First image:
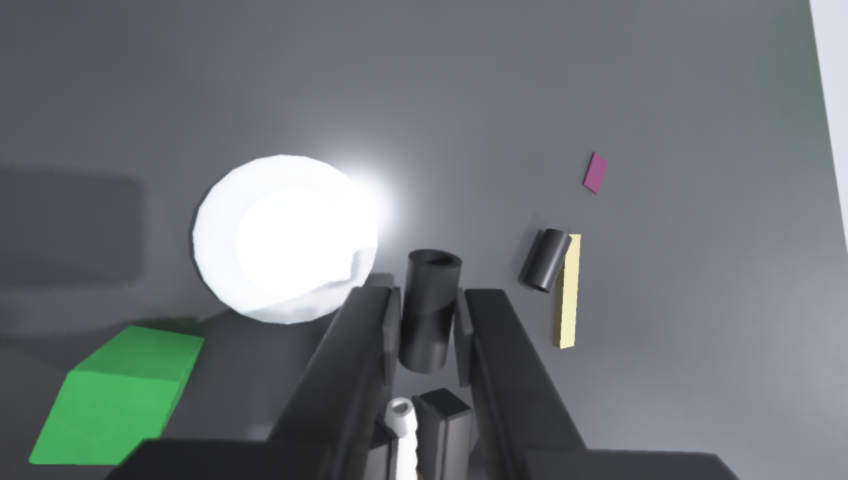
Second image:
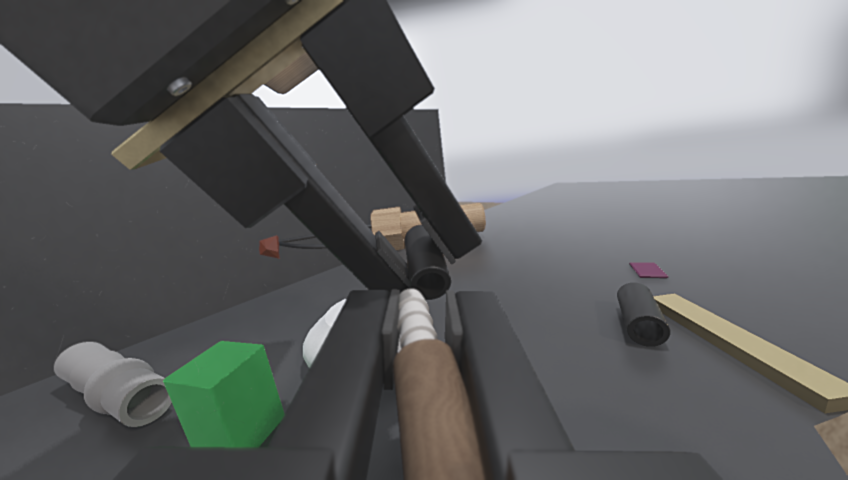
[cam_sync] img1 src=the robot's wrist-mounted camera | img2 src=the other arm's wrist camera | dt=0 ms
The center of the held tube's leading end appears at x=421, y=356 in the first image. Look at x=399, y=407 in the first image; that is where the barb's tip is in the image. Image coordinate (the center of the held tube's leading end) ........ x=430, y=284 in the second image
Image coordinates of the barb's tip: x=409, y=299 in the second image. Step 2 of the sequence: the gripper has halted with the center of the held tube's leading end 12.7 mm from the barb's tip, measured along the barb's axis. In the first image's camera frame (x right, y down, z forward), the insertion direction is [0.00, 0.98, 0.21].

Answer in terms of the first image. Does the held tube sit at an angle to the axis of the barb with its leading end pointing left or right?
Left

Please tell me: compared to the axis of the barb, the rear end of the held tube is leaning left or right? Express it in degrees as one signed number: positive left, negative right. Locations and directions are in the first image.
-6

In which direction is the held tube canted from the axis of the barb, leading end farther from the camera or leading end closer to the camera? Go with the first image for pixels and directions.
Farther

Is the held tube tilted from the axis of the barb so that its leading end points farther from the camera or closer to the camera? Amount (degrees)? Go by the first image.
5° farther

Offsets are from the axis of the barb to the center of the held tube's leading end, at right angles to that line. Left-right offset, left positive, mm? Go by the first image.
-6.9 mm

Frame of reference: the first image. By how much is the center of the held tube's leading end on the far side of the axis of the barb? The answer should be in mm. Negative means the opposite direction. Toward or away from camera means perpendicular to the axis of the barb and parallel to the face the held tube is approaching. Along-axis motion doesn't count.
6.8

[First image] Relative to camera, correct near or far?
Near
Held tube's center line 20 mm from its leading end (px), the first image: x=429, y=302
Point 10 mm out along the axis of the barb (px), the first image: x=399, y=378
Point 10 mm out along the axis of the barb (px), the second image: x=406, y=284
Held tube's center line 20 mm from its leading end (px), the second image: x=424, y=255
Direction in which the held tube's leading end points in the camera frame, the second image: [0.11, 0.49, -0.86]
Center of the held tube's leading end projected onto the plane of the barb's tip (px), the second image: x=437, y=303
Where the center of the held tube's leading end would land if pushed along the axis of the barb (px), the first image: x=421, y=391

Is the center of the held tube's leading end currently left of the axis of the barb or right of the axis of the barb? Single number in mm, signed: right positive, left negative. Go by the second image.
8.6

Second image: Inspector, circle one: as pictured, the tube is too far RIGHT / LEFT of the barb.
Right
